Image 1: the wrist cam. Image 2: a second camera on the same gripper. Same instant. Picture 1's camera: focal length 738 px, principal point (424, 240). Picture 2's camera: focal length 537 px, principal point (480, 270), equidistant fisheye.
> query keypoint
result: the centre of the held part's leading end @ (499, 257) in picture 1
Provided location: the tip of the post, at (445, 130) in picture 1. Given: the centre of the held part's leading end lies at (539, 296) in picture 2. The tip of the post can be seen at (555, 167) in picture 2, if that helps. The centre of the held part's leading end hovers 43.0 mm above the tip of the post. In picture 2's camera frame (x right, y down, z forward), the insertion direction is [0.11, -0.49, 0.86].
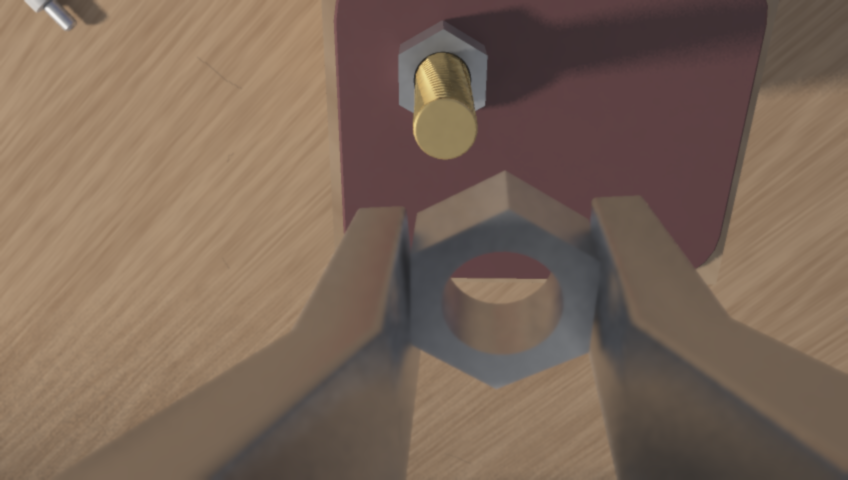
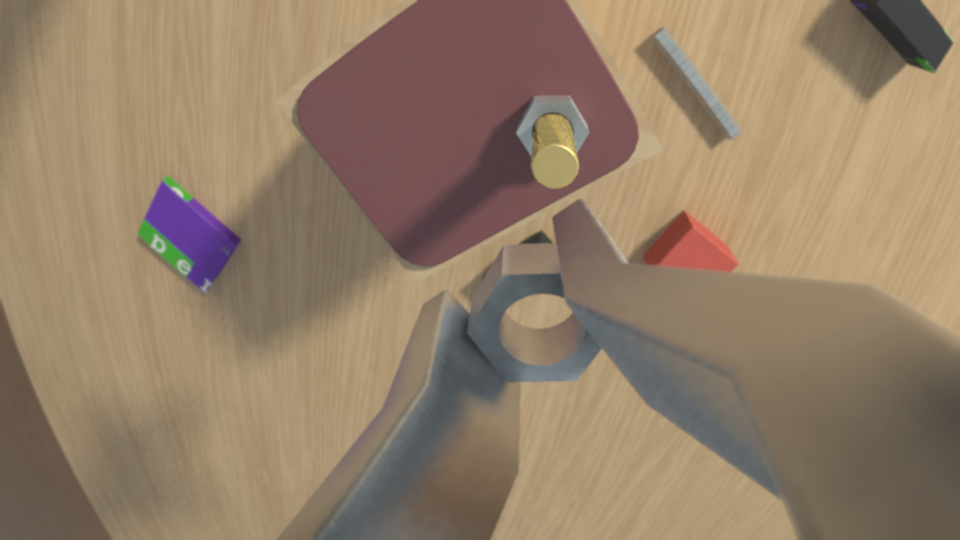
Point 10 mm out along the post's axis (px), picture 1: (447, 154)
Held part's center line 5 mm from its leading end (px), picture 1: (500, 284)
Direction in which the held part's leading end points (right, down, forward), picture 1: [0.06, -0.46, 0.88]
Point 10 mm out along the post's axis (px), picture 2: (556, 184)
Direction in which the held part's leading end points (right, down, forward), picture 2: [0.06, -0.46, 0.88]
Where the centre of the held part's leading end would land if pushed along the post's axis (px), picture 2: (542, 184)
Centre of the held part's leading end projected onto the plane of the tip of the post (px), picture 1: (474, 118)

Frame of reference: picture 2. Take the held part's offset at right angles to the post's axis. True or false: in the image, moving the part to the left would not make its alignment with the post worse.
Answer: False

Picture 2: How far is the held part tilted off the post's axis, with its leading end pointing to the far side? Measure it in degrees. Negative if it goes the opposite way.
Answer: +1.9

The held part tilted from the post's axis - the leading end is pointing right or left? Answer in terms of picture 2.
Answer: Left

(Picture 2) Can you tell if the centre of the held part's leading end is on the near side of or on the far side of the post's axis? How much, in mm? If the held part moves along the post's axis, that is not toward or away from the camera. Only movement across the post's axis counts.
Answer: Far side, 3.8 mm

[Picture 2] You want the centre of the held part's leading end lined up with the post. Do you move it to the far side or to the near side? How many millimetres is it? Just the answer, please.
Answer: Near side, 3.8 mm
